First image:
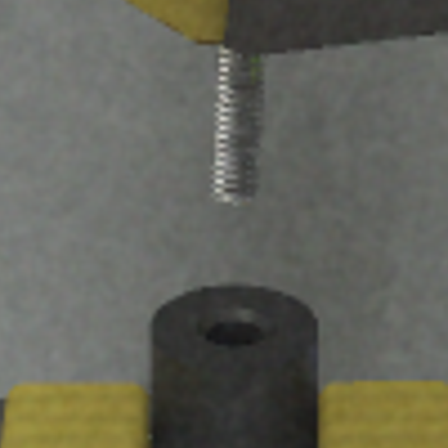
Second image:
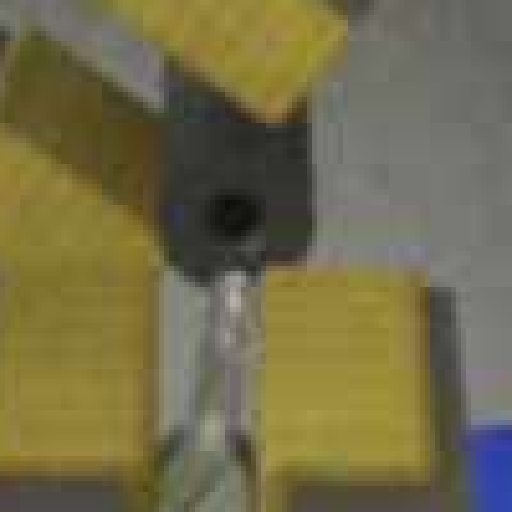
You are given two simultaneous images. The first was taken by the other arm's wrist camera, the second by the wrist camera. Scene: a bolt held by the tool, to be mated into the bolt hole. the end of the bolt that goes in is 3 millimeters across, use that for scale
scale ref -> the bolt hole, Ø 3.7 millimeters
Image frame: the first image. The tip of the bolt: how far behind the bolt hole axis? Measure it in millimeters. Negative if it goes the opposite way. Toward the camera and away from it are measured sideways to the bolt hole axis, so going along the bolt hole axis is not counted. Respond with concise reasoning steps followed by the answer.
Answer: The first image: tip at [235, 193], bolt hole at [234, 326]
The second image: tip at [234, 293], bolt hole at [235, 222]
Let g be the gap along the axis, d the offset away from the first image's camera, and s the offset to the right in the first image
s ≈ 0.1 mm
In the first image it looks 8.3 mm out along the axis: 0.86 g + 0.51 d = 8.3
In the second image it looks 0.0 mm across the axis (right is positive): 0.81 d - 0.59 s = 0.0
Solving: g = 9.6 mm, d = 0.1 mm
Final answer: 0.1
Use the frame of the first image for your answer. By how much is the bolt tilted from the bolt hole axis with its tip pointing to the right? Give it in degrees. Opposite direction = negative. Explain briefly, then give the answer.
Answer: Tip at [235, 193]
10 mm back along its center line: [241, 53]
If it were straight, that would be at [234, 48]
The difference has a component of 7.2 px to the right
At about 16.33 px/mm, that's 7.2 / 16.33 = 0.4 mm
Its tail end leans asin(0.4 / 10) = 2° that way, so its tip points to the left
Final answer: -2
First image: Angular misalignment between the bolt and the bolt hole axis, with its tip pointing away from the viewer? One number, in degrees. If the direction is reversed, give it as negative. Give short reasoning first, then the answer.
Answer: If it were straight, the bolt would be seen about 62° from end-on
It's seen about 59° from end-on
Its tail end leans 62 - 59 = 3° toward the viewer, so its tip points away from the viewer
Final answer: 3
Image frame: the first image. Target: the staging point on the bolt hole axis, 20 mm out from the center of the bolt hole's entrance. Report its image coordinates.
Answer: [233, 43]
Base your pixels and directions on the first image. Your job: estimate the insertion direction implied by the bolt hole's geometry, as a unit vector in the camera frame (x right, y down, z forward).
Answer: [0.00, 0.92, 0.39]
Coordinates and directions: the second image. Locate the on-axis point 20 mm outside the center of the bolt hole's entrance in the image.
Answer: [235, 375]
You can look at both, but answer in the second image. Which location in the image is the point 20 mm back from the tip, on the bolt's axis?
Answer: [208, 461]
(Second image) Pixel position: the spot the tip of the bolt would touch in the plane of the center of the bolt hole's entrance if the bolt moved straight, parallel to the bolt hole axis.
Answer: [234, 223]
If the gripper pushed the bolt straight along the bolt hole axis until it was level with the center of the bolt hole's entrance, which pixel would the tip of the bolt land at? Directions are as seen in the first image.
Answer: [235, 326]
